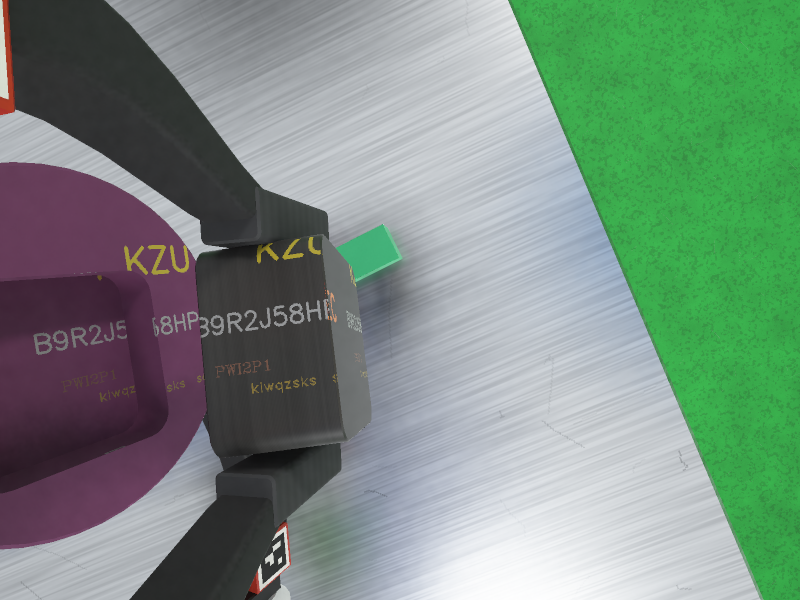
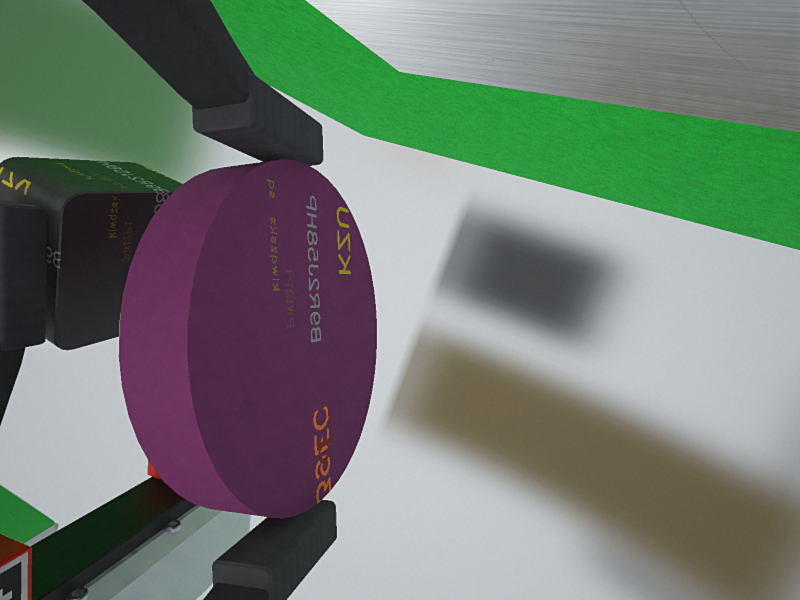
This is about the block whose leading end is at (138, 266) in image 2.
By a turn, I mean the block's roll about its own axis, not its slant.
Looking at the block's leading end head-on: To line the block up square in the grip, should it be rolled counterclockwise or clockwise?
clockwise
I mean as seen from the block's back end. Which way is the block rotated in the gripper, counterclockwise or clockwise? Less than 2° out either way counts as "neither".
clockwise
